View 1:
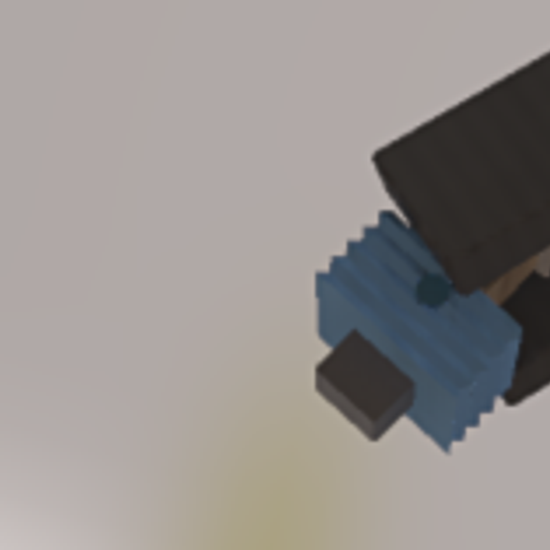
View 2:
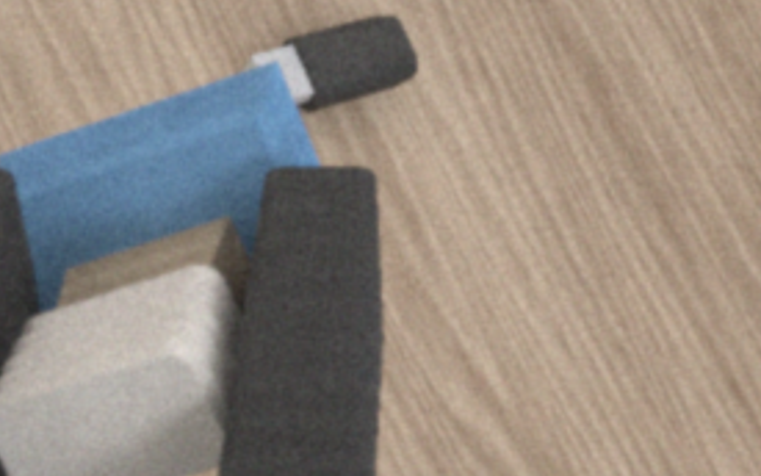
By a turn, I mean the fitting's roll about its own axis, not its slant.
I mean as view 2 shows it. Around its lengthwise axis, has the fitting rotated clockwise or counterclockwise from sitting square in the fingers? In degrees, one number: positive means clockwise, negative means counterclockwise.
-19
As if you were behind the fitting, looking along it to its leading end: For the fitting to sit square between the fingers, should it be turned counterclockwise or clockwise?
clockwise
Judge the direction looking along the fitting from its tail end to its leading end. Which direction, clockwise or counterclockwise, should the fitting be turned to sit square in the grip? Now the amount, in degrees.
clockwise, 19°
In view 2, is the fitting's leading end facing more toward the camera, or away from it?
away
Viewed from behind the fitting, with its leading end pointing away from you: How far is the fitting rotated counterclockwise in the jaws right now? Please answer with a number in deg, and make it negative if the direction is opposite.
19
